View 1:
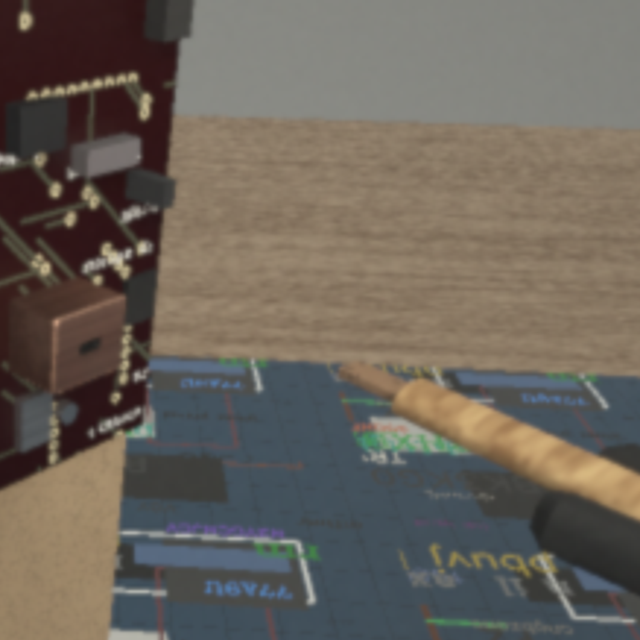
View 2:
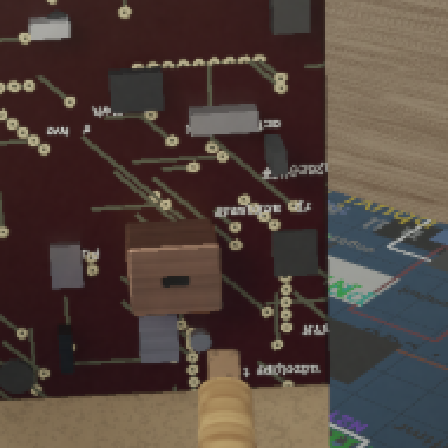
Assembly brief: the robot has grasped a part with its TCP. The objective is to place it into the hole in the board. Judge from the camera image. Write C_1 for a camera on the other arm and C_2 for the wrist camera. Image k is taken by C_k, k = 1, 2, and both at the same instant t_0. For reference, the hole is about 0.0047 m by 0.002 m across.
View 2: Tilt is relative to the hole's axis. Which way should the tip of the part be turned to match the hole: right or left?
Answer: Left
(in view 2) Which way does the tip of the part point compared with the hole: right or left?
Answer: Right
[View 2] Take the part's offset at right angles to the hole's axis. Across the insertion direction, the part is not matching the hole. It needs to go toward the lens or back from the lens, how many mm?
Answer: Back from the lens, 10.2 mm.
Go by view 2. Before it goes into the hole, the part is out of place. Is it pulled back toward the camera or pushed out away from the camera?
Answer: Pulled back
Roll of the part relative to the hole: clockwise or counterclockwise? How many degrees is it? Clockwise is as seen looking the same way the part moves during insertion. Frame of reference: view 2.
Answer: Clockwise, 1°
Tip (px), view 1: (348, 368)
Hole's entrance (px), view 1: (90, 345)
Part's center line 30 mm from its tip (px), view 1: (576, 474)
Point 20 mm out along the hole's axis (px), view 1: (190, 392)
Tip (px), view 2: (223, 354)
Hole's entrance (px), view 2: (175, 281)
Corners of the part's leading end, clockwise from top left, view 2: (207, 349), (238, 349), (239, 359), (207, 358)
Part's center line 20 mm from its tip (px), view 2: (227, 442)
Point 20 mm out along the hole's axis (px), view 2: (186, 343)
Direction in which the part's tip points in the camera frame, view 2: [0.15, -0.31, 0.94]
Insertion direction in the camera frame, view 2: [0.05, -0.31, 0.95]
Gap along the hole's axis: 41.4 mm
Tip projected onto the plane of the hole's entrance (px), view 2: (192, 221)
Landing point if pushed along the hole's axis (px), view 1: (110, 272)
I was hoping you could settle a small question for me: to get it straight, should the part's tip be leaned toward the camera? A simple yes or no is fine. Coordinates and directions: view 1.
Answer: Yes
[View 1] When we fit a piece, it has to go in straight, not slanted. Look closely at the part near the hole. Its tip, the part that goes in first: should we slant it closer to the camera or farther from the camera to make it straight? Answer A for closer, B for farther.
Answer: A
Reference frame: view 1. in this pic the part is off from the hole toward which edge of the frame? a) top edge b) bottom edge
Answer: a
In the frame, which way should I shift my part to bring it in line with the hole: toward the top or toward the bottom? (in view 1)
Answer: bottom
